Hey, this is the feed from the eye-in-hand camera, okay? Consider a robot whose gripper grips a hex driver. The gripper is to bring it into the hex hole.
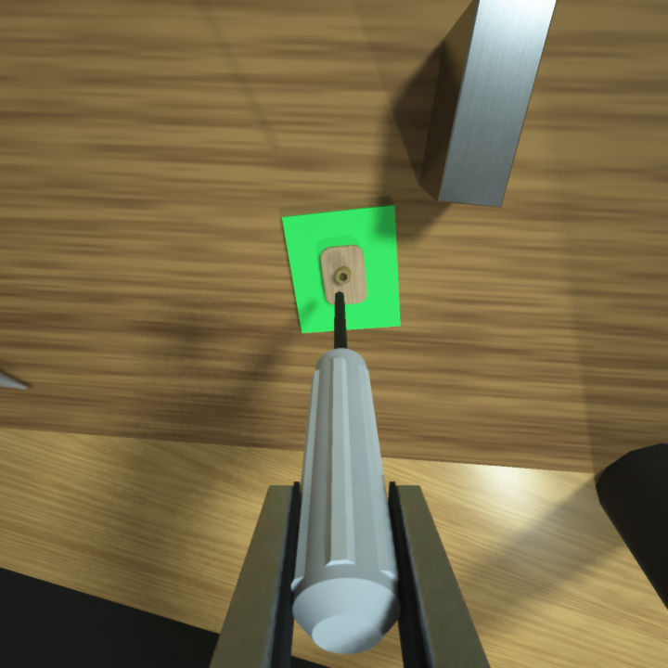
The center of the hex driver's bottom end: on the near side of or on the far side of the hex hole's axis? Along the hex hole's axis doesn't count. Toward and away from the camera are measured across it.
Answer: Near side

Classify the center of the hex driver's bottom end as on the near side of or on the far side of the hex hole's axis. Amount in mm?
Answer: Near side, 0.9 mm

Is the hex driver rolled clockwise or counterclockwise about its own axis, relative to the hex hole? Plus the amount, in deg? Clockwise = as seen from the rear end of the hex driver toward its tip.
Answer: Unclear from this view: probably between 17° clockwise and 11° counterclockwise. I'd look again from closer, or from another side.

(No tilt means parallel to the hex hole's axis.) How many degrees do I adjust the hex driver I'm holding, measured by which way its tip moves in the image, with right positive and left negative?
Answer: 4°

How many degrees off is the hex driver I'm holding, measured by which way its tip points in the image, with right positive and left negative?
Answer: -4°

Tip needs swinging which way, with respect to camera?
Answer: Toward the camera.
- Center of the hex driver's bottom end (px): (339,295)
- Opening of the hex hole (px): (343,277)
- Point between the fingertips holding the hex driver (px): (344,505)
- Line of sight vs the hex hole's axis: 19°
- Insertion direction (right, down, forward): [0.07, -0.44, 0.89]
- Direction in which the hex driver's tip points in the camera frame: [0.00, -0.43, 0.90]
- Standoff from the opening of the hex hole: 29.5 mm
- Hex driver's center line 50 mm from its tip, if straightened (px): (330,348)
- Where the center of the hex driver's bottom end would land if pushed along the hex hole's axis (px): (342,275)
